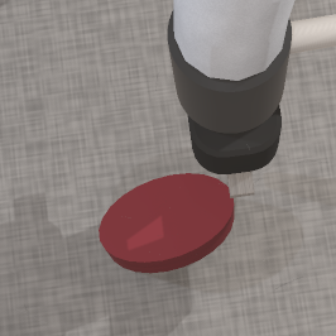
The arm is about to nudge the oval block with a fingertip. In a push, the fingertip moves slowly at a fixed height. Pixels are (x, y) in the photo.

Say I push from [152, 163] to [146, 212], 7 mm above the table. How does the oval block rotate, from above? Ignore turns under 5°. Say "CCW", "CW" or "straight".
CCW

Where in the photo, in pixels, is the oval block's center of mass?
[168, 224]

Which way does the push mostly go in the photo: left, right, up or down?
down
